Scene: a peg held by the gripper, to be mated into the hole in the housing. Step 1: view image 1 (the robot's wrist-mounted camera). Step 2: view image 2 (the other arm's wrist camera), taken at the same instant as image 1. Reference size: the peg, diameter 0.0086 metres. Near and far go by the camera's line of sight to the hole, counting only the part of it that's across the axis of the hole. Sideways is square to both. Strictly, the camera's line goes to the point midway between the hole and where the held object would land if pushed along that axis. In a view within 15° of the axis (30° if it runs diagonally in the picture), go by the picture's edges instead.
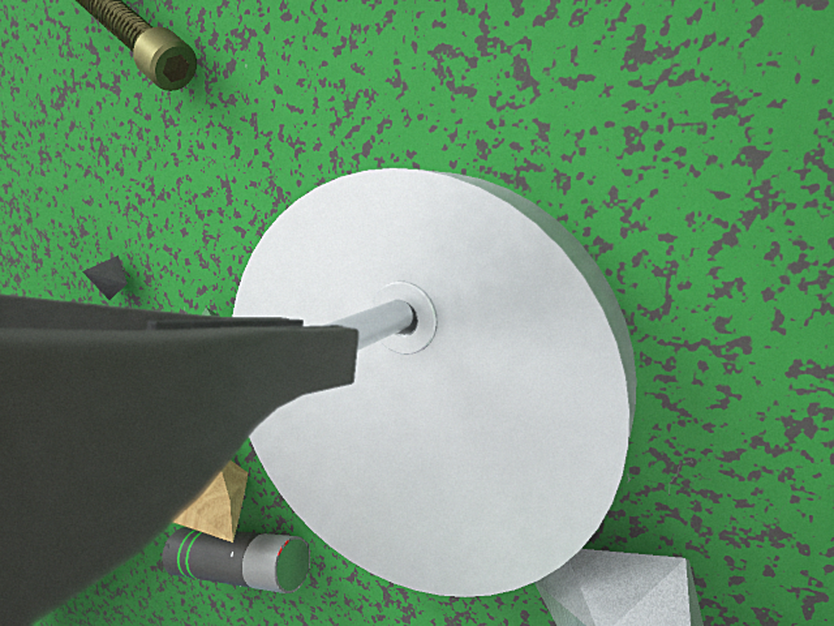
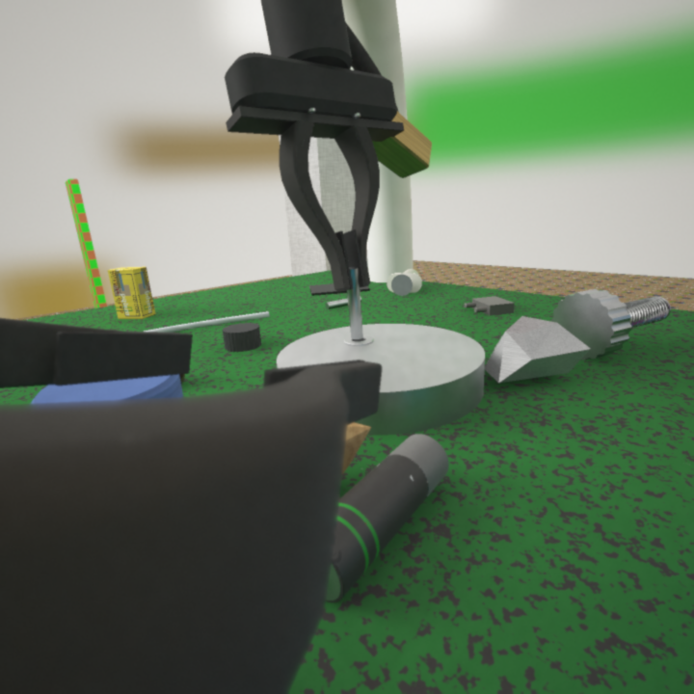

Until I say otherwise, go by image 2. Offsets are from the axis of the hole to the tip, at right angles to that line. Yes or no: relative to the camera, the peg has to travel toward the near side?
Yes
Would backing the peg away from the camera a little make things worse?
Yes
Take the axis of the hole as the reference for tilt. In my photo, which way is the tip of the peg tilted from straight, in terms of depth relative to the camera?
Away from the camera
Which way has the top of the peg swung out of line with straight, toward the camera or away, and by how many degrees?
Toward the camera, 2°
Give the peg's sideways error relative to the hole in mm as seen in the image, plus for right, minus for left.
-1.0 mm
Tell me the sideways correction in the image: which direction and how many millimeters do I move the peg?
Right, 1.0 mm
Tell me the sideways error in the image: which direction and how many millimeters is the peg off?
Left, 1.0 mm
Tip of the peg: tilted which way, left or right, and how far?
2° to the right
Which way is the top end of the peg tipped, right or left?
It's tipped left.
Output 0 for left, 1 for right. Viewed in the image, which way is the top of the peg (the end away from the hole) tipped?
0
